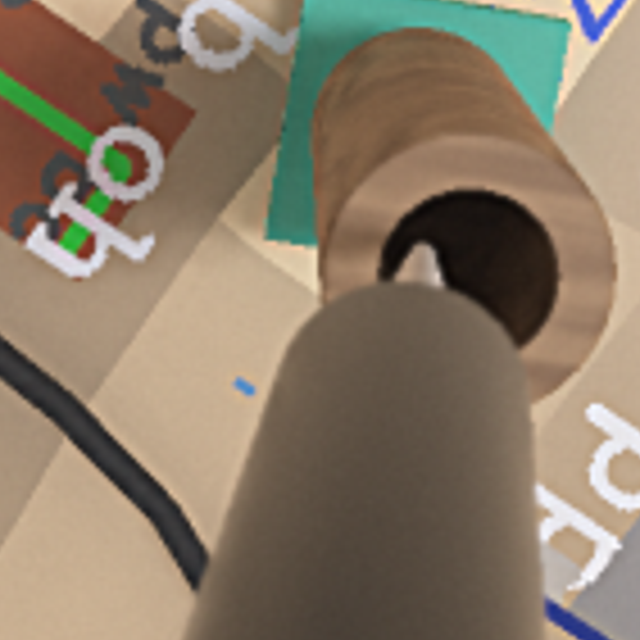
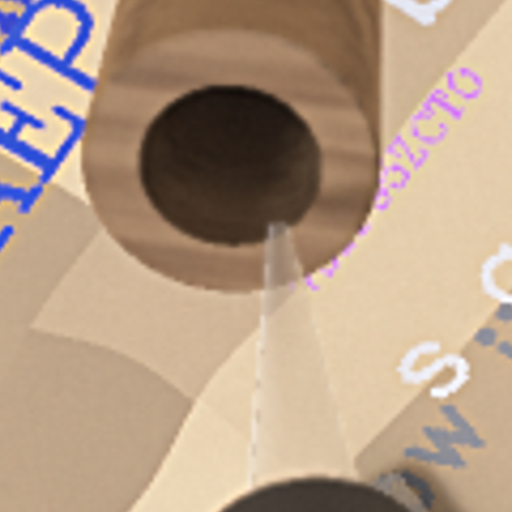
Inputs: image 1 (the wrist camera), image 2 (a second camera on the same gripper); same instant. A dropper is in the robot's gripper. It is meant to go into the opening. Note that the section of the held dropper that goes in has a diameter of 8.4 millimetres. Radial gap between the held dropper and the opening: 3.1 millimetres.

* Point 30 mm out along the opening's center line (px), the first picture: [504, 378]
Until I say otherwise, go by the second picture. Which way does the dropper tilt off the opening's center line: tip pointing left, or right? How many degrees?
Left, 5°
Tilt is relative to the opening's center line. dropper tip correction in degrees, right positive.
5
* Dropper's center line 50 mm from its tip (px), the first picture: [395, 450]
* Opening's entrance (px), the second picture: [230, 167]
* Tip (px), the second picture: [279, 231]
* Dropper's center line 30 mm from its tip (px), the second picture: [300, 462]
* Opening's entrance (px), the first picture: [468, 278]
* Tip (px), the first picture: [422, 254]
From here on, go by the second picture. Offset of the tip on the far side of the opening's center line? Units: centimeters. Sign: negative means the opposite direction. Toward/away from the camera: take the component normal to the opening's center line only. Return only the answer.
0.25
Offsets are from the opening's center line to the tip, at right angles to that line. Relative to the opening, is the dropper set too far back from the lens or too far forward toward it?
Too far back from the lens, 2.5 mm.
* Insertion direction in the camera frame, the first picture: [-0.02, -0.23, 0.97]
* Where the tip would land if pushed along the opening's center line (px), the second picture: [281, 200]
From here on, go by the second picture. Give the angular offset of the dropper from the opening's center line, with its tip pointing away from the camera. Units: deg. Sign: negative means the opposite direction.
1
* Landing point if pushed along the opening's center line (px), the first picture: [419, 241]
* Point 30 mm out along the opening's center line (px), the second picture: [202, 385]
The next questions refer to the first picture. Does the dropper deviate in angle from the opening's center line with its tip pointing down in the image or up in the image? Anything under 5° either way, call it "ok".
ok
